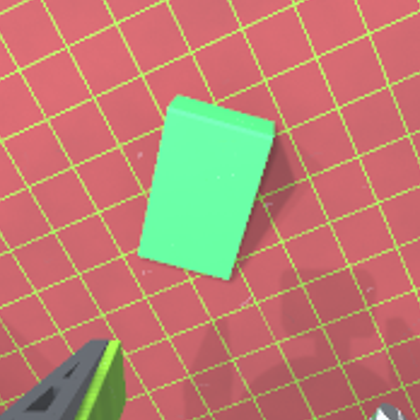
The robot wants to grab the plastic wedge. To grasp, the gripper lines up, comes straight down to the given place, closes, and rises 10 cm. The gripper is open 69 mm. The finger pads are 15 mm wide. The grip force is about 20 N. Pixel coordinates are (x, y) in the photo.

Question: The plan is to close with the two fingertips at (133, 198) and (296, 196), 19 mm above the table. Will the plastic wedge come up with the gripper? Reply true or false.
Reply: false
